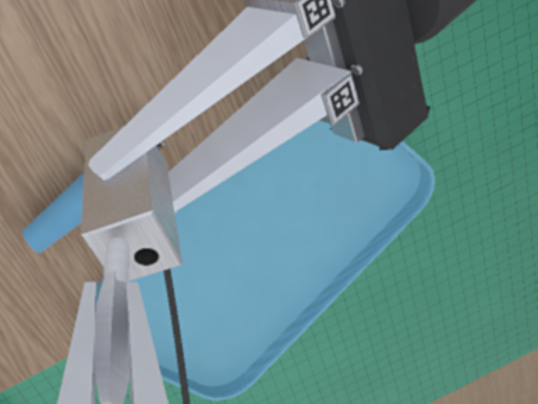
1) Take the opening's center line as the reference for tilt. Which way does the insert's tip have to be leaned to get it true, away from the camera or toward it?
Away
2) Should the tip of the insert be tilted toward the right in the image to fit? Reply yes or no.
no
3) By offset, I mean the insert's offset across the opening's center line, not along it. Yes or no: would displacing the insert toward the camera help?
No
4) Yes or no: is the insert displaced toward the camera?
Yes
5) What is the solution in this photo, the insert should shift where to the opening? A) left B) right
B
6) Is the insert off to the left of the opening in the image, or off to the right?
It's off to the left.
